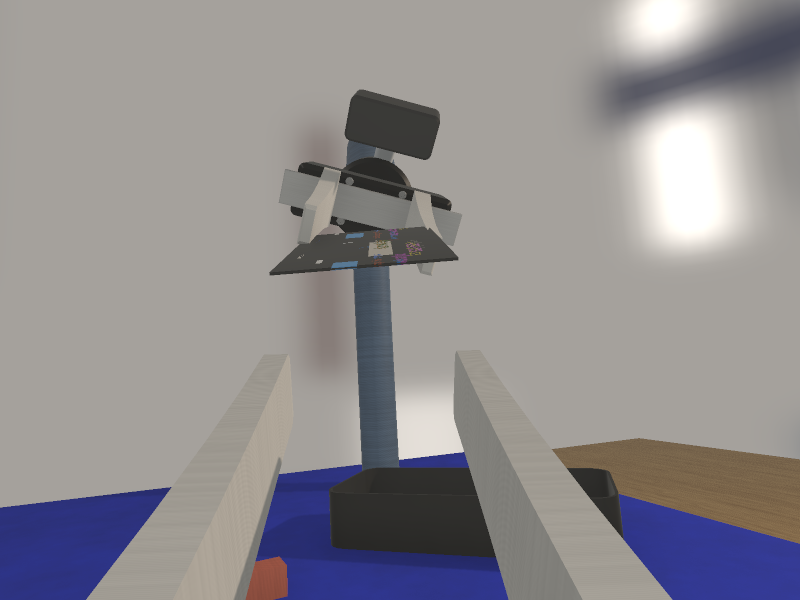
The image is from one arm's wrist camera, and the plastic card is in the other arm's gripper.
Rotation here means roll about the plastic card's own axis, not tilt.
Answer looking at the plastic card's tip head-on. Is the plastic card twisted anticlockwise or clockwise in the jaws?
Anticlockwise
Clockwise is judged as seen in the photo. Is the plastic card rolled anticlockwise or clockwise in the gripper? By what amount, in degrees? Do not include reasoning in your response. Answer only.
Anticlockwise, 19°
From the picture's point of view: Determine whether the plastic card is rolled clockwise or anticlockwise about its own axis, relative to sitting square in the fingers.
Anticlockwise
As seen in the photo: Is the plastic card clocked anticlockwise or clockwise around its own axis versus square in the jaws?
Anticlockwise
